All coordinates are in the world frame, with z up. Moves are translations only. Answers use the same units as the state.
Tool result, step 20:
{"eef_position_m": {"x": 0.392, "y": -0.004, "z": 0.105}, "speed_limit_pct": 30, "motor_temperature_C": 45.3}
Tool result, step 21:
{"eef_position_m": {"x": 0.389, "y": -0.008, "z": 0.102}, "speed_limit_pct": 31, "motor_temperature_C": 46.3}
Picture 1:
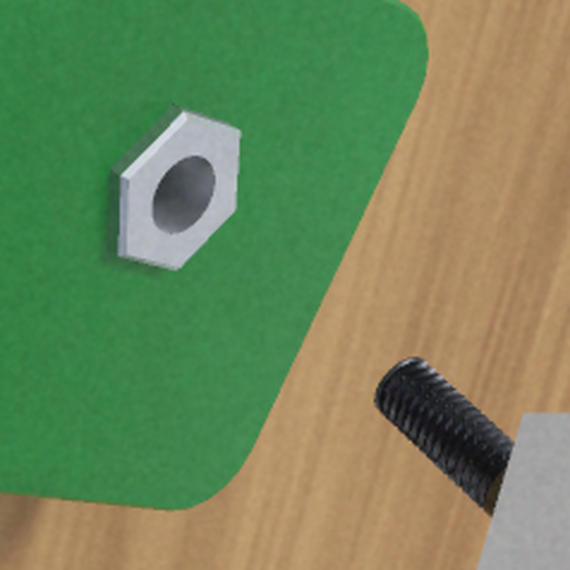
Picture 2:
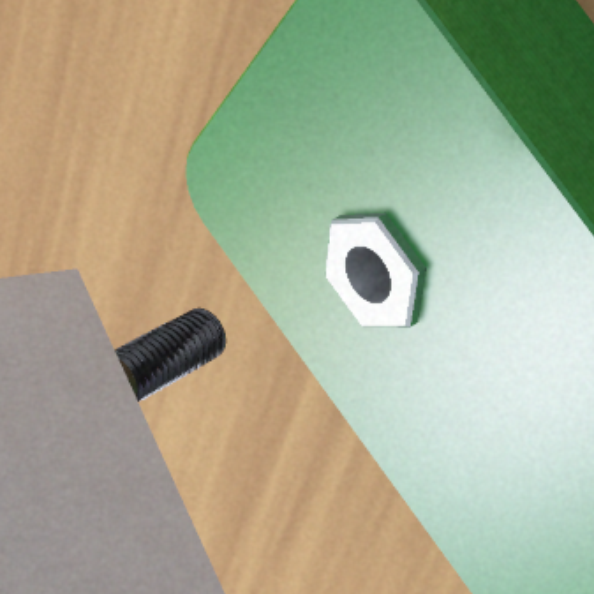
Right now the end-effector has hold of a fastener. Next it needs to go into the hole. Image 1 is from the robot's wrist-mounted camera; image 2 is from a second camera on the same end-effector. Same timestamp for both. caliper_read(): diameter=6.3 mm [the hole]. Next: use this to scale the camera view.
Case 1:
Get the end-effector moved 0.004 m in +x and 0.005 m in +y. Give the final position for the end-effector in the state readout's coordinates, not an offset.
{"x": 0.393, "y": -0.003, "z": 0.102}
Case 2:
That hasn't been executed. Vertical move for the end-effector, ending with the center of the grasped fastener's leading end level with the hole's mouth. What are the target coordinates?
{"x": 0.389, "y": -0.008, "z": 0.079}
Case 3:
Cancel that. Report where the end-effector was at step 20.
{"x": 0.392, "y": -0.004, "z": 0.105}
